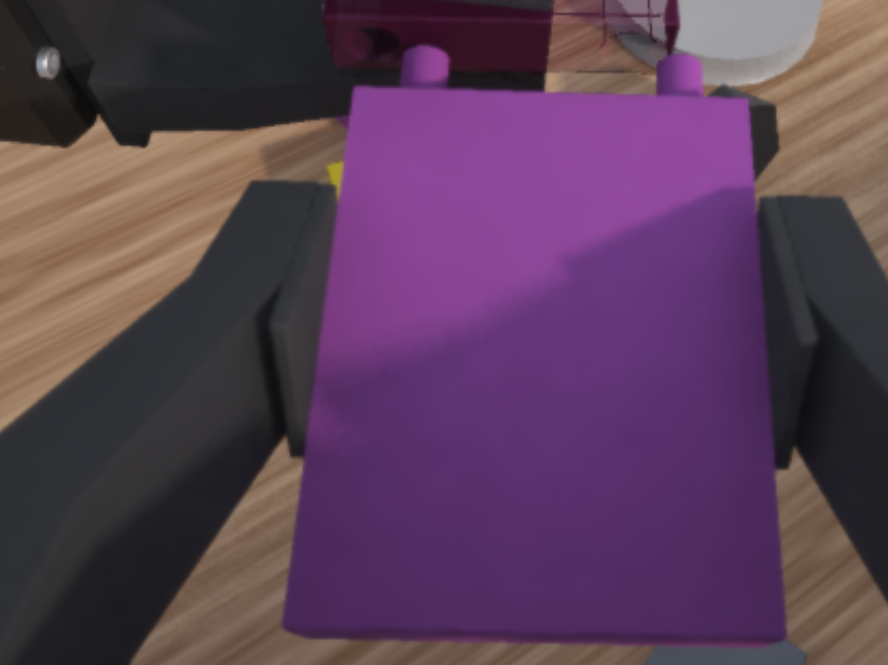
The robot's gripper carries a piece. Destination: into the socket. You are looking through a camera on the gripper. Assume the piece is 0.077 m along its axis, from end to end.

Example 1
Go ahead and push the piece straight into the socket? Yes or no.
No. Tilt the piece's rear end 2° right, pivoting on its tip. Turn it 2° clockwise, as seen from its rear end. Shift the piece 7 mm left and 1 mm to the near side. Then push it straight in.
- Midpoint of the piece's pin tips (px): (552, 59)
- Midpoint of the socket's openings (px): (502, 47)
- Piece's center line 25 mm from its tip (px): (548, 214)
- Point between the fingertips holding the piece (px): (547, 252)
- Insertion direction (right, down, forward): [-0.03, -0.88, 0.47]
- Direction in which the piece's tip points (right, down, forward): [0.02, -0.88, 0.47]
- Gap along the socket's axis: 1 mm
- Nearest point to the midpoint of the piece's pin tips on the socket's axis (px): (502, 54)
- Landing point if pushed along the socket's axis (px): (552, 52)
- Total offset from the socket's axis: 7 mm
